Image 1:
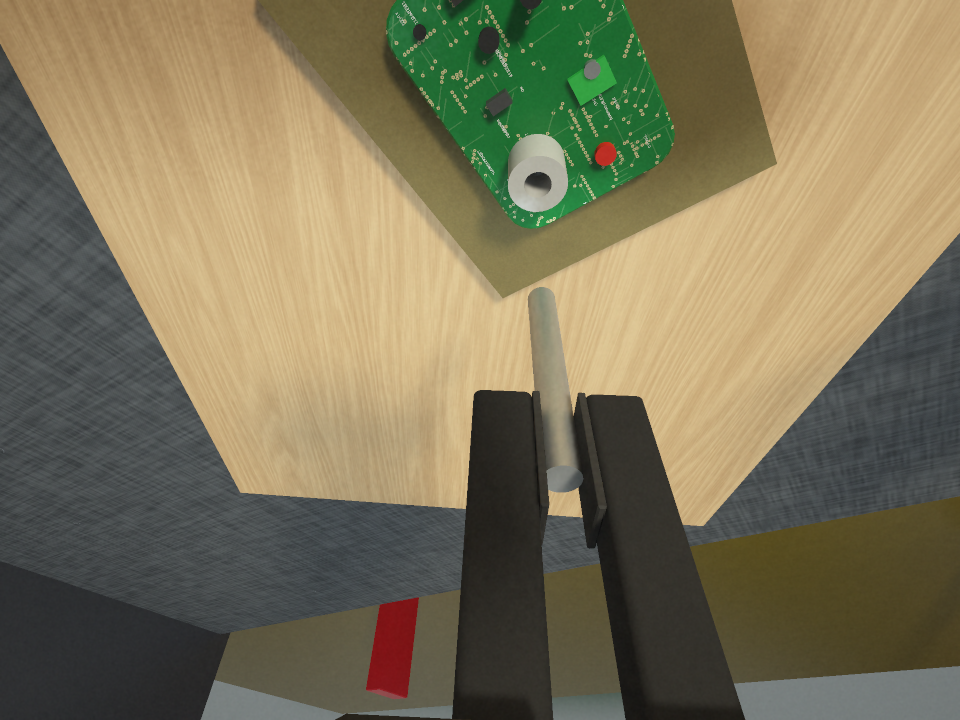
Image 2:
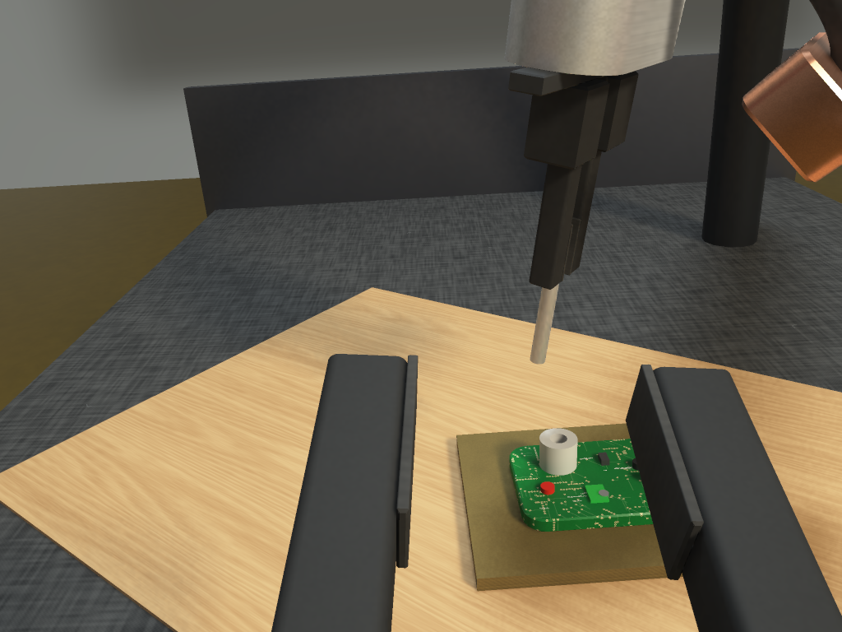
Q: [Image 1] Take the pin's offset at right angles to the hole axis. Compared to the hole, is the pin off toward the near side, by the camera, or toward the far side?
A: Toward the far side, 10.5 mm.
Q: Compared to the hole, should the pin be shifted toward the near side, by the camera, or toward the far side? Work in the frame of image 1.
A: Toward the near side, 10.5 mm.
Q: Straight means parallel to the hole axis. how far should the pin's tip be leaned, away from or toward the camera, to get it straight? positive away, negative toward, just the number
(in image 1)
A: -9°
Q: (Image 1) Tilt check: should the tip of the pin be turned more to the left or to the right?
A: right
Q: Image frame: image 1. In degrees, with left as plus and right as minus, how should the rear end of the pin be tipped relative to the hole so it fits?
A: +2°
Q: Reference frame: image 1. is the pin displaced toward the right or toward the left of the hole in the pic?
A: toward the left
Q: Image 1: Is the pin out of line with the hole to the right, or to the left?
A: left
